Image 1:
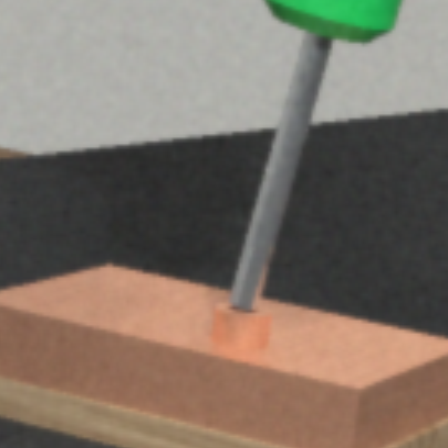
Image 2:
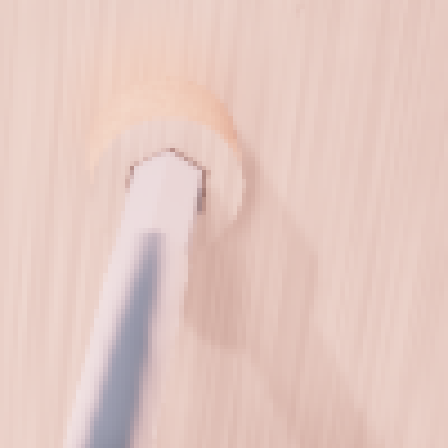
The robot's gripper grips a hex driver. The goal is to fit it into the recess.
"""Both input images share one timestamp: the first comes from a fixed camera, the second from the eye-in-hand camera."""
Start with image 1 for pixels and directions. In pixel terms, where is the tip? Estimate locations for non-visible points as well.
(242, 306)
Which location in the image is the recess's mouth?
(243, 308)
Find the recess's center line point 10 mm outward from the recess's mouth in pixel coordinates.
(251, 246)
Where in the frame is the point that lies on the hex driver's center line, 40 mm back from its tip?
(312, 60)
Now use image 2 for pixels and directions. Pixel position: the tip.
(168, 183)
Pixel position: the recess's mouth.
(166, 189)
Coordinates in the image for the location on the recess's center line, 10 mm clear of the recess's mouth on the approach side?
(175, 269)
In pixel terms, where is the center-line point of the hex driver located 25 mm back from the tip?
(118, 403)
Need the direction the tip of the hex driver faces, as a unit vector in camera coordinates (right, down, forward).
[0.15, -0.63, 0.76]
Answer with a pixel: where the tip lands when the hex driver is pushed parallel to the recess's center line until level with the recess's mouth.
(167, 180)
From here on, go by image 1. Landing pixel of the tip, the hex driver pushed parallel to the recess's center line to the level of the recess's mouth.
(242, 309)
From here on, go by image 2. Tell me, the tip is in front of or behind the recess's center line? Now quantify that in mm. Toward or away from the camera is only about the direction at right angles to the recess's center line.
in front, 1 mm
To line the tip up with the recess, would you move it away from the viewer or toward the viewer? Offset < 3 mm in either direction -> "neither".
neither
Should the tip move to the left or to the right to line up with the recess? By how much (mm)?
0 mm
